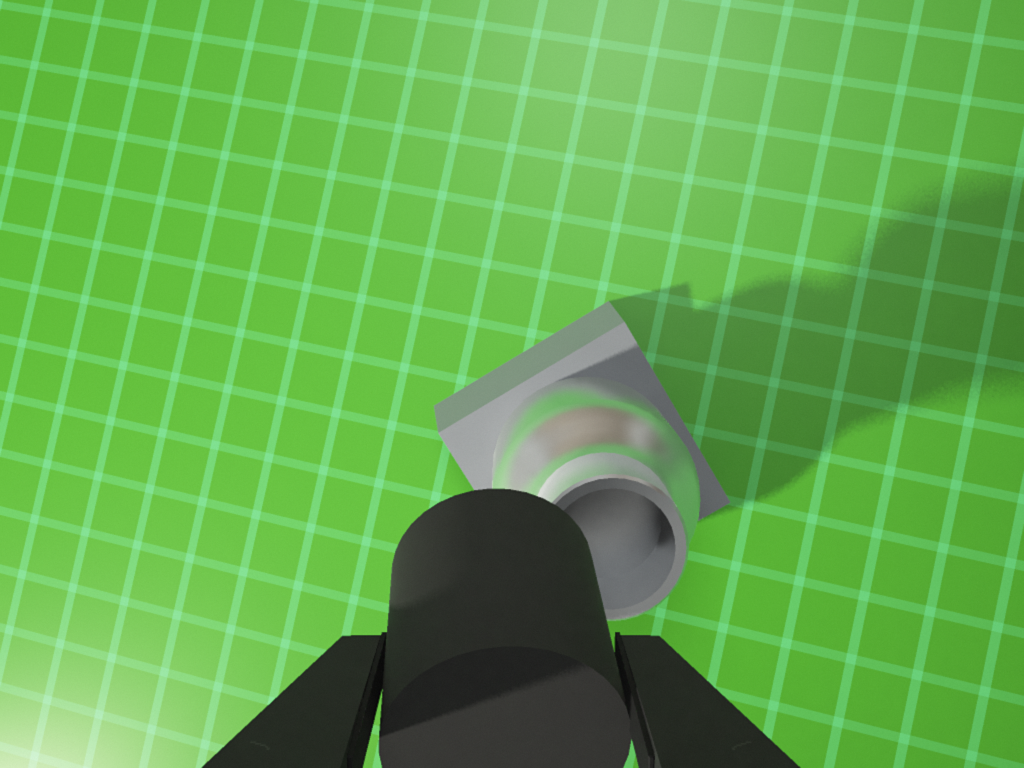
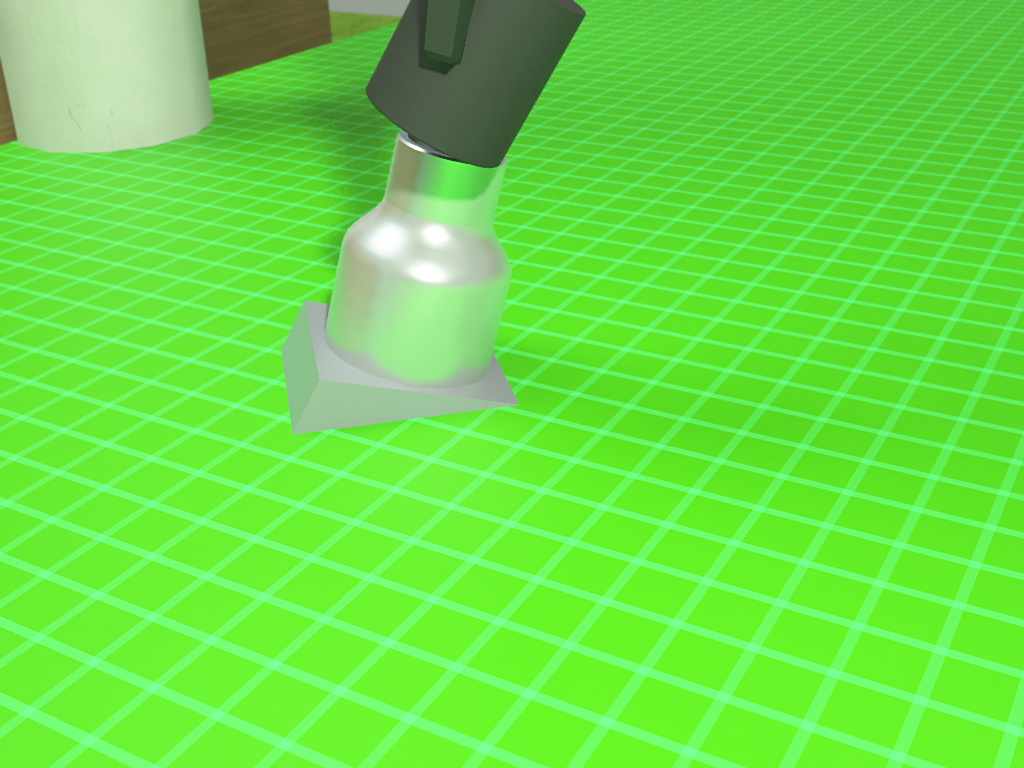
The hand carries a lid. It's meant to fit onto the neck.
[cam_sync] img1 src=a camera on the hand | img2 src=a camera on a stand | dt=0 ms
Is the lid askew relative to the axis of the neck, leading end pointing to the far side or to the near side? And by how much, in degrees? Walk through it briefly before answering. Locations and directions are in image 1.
Leading end at (492,572)
20 mm back along its center line: (500,679)
If it were straight, that would be at (490,638)
The difference has a component of 44.9 px to the far side
At about 8.2 px/mm, that's 44.9 / 8.2 = 5.5 mm
Its back end leans asin(5.5 / 20) = 16° that way, so its leading end points to the near side
=> 16 degrees to the near side
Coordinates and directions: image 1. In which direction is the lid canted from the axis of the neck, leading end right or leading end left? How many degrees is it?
1 degree left
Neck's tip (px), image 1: (612,549)
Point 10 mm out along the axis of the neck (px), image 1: (620,576)
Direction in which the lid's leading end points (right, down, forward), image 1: [-0.06, -0.44, 0.90]
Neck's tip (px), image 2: (453,145)
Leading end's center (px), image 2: (433,127)
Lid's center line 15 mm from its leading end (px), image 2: (474,51)
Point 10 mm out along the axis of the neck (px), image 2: (464,93)
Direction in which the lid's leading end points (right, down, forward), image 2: [-0.49, 0.78, 0.38]
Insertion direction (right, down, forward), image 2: [-0.24, 0.89, 0.39]
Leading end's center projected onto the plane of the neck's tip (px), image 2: (426,159)
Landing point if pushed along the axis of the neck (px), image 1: (492,556)
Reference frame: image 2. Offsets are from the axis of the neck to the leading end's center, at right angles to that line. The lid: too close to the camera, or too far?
Too close
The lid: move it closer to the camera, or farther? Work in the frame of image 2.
Farther
